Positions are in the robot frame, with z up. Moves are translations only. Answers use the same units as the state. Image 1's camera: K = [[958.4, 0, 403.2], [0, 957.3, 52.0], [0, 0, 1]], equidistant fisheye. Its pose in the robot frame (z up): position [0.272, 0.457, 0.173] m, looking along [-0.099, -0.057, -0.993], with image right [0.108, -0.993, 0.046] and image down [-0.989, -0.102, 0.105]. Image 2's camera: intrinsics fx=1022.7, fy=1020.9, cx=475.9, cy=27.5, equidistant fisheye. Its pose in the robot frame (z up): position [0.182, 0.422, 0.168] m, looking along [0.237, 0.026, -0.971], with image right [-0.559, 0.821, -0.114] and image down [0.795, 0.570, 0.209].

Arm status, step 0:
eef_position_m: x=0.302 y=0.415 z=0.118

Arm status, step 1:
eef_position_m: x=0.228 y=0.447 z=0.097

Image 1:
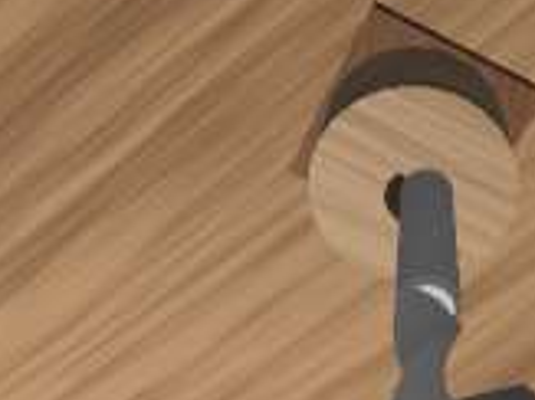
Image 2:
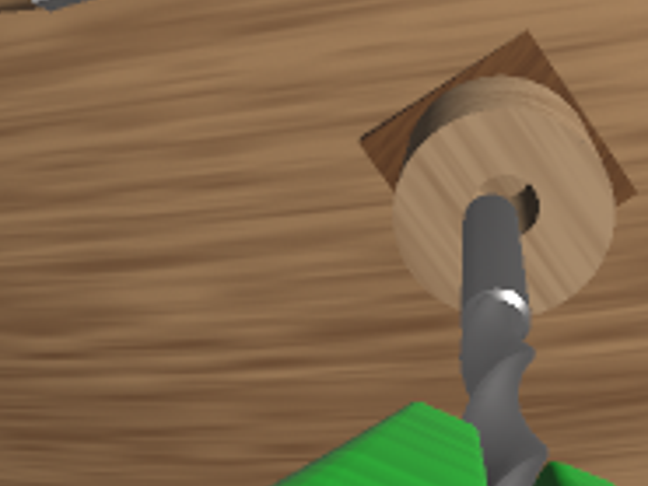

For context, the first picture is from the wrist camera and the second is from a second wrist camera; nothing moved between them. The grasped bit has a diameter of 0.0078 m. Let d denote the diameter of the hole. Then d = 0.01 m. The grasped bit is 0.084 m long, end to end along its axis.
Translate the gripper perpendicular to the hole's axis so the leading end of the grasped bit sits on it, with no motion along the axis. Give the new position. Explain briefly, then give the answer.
Now at x=0.228 y=0.447 z=0.097
Move by x=-0.002 y=0.001 z=0.000
x: 0.228 - 0.002 = 0.226
y: 0.447 + 0.001 = 0.448
z: 0.097 + 0.000 = 0.097
So: x=0.226 y=0.448 z=0.097
